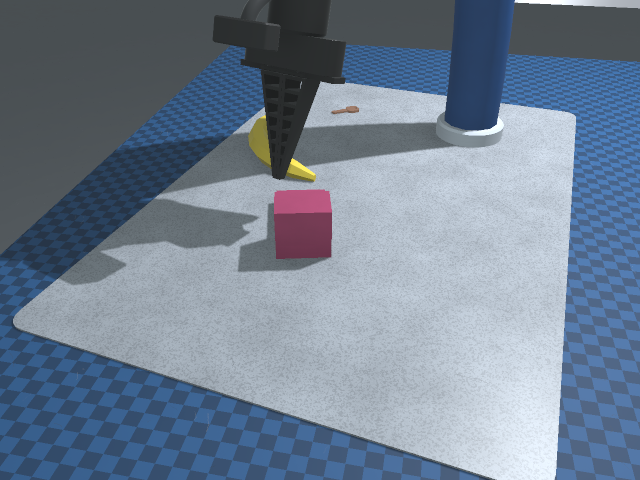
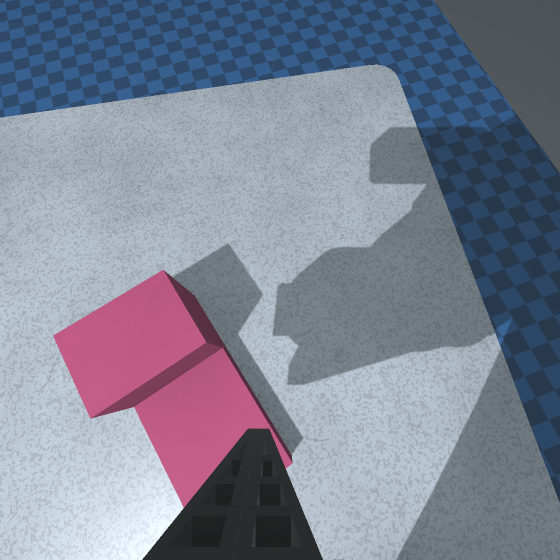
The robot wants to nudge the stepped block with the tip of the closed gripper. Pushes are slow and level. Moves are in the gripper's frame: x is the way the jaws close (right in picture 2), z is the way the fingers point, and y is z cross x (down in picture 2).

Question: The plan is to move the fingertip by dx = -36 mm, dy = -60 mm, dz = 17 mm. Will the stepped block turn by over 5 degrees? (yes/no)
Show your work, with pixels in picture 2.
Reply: The push goes from (258, 439) to (186, 297).
In picture 2, it goes mostly up.
The center of mass is at (174, 373). Projected to the push's height, it's at (156, 374).
The push's line passes right of the center of mass.
Pushing up, right of the center of mass, turns it counterclockwise.
Answer: yes
